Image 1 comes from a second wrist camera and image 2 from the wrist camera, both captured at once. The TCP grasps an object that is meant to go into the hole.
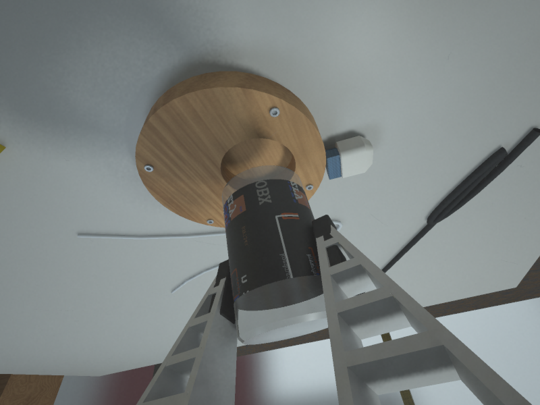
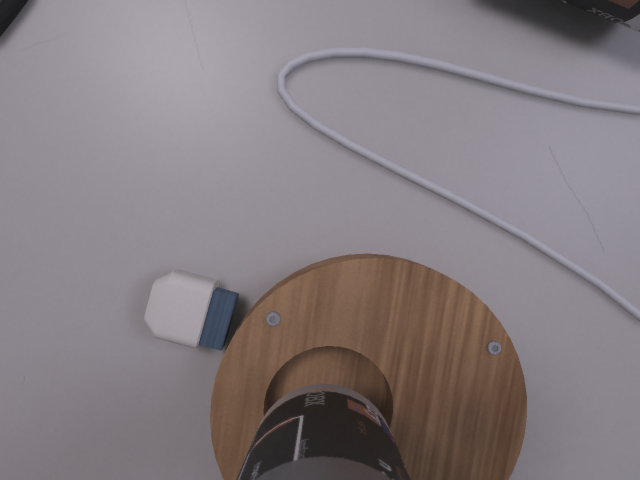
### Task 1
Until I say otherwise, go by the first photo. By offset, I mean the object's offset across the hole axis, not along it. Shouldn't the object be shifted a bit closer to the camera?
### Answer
No
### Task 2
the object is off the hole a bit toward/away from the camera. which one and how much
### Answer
toward, 5.5 mm
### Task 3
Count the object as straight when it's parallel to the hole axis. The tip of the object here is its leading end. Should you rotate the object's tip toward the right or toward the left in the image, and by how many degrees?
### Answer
Toward the right, 6.4°
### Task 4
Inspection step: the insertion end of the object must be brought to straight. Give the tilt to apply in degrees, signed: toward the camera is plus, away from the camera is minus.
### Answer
-4.6°
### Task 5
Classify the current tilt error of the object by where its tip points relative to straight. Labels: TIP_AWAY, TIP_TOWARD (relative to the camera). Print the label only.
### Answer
TIP_TOWARD
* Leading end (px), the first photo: [261, 191]
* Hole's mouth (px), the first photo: [258, 169]
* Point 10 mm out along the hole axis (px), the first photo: [259, 180]
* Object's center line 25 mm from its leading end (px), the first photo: [270, 226]
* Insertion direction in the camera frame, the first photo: [-0.09, -0.77, 0.63]
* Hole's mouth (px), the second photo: [328, 409]
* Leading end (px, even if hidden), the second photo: [323, 453]
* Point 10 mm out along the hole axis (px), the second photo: [330, 421]
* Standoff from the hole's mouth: 25.1 mm
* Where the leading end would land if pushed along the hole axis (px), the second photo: [319, 420]
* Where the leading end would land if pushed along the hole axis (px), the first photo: [259, 163]
